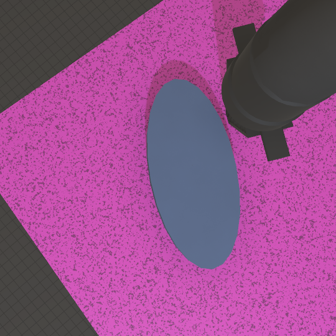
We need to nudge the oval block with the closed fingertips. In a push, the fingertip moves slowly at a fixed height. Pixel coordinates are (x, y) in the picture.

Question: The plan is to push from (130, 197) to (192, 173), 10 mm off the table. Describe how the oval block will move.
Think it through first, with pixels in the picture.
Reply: In the picture, it goes mostly right.
The center of mass is at (192, 173).
The push's line passes through the center of mass.
Pushing right, through the center of mass, slides it with almost no turn.
Answer: It slides along with almost no turn.
